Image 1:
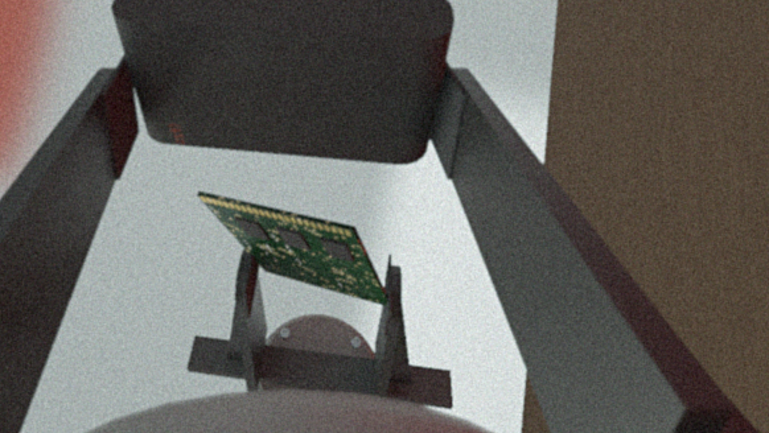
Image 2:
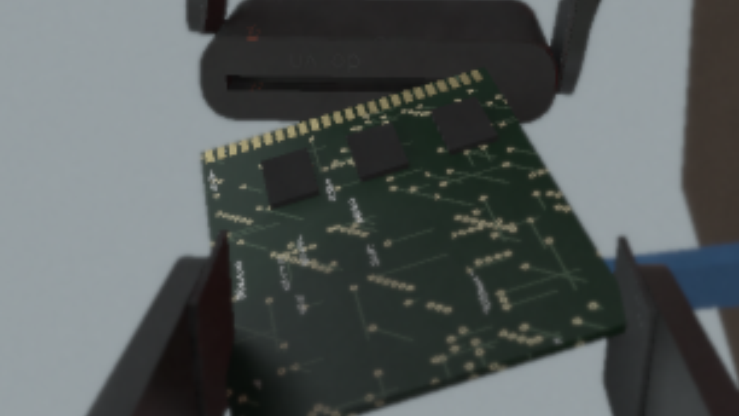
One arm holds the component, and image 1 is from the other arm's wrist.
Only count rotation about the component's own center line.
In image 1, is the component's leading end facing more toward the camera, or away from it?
toward
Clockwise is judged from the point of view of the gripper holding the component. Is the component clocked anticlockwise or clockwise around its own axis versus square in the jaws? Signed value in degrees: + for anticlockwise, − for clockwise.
13
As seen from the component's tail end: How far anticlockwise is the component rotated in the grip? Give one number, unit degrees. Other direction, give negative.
13
